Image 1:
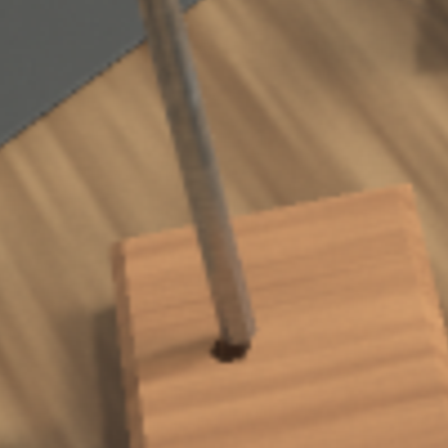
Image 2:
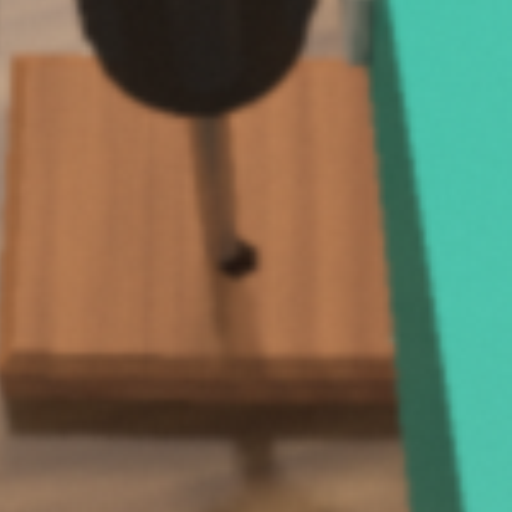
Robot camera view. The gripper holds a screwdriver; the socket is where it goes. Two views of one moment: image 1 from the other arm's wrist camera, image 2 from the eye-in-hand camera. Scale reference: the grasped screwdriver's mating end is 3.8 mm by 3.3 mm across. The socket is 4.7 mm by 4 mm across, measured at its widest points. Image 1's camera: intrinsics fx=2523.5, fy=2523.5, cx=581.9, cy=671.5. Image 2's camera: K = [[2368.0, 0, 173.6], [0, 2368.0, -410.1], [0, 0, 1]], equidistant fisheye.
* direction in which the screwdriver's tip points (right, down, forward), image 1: [0.09, 0.68, 0.73]
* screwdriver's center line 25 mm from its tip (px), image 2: (211, 149)
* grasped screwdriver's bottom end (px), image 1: (239, 335)

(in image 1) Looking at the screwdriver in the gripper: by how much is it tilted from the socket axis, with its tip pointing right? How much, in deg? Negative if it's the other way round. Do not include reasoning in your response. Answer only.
-1

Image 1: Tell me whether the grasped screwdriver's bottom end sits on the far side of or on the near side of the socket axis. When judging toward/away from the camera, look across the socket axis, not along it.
far side

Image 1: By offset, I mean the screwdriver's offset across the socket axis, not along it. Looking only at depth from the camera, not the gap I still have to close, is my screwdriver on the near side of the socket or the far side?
It's on the far side.
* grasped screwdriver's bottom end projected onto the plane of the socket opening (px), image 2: (221, 247)

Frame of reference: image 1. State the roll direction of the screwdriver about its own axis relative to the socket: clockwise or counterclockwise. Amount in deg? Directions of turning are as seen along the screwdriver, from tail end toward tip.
Hard to tell from this view: somewhere between 7 degrees clockwise and 24 degrees counterclockwise. A closer look or another angle would help.
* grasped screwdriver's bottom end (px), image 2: (221, 246)

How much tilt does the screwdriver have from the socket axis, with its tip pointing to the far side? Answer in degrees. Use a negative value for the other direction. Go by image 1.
-3
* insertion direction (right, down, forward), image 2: [0.00, 0.58, 0.82]
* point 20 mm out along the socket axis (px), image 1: (189, 201)
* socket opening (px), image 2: (237, 258)
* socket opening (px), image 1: (230, 349)
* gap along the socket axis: 0 mm
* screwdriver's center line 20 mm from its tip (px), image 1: (202, 180)
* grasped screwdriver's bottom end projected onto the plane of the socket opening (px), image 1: (240, 337)

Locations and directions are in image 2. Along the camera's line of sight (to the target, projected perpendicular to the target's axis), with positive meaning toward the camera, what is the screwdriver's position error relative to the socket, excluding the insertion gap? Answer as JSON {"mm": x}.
{"mm": -1}

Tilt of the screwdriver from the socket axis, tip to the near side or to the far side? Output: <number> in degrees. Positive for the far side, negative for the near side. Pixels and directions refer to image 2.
-1
